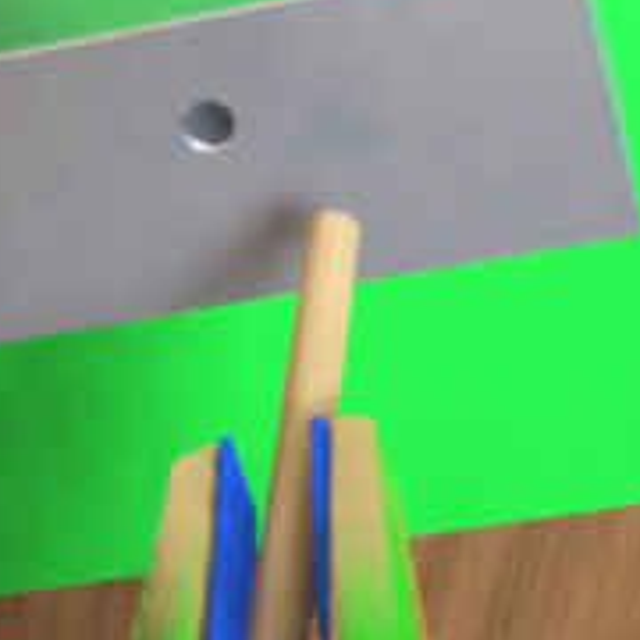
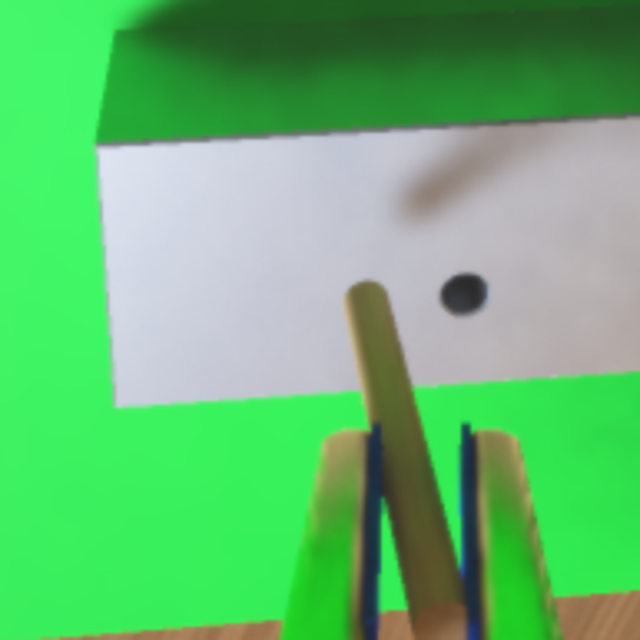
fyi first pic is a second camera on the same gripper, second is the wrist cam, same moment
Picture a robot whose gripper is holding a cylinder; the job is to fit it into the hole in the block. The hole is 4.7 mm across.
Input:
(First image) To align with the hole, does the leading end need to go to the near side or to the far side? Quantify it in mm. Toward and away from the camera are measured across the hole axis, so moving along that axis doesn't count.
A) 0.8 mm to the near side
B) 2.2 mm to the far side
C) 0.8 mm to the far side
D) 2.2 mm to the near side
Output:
D
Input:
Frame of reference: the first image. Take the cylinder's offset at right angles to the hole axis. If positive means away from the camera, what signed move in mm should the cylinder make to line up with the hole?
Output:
-2.2 mm
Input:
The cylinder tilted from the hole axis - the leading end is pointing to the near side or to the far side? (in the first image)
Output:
near side
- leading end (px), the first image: (333, 230)
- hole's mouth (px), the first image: (209, 125)
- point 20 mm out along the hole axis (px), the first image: (176, 278)
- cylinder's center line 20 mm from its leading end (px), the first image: (305, 432)
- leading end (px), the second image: (366, 301)
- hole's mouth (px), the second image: (465, 294)
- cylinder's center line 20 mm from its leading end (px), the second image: (399, 441)
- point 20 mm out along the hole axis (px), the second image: (492, 447)
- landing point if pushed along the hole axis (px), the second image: (360, 243)
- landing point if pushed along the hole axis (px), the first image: (339, 168)
